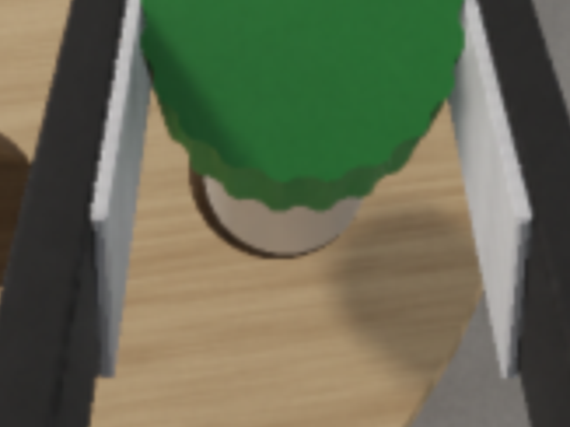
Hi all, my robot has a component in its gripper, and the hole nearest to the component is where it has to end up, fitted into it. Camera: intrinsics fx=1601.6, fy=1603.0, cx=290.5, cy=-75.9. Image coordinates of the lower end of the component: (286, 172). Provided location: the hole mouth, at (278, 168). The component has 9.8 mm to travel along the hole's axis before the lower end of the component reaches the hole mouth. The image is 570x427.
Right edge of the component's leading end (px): (359, 172)
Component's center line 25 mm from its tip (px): (291, 128)
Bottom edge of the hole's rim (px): (278, 259)
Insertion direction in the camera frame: [-0.02, 0.30, 0.95]
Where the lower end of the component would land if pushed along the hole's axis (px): (284, 185)
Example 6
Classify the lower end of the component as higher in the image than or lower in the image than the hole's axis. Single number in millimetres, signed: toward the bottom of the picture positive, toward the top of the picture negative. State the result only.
2
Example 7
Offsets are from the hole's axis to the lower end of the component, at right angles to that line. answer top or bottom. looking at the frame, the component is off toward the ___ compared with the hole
bottom
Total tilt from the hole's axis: 0.0°
